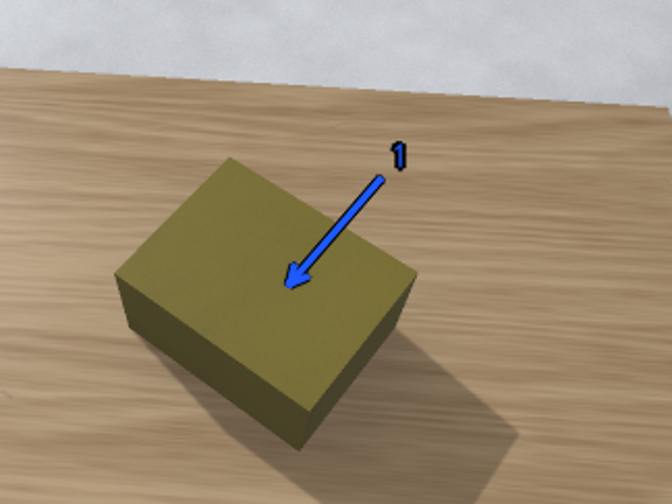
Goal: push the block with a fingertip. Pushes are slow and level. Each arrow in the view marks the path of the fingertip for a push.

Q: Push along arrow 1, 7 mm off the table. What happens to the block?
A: It slides along with almost no turn.
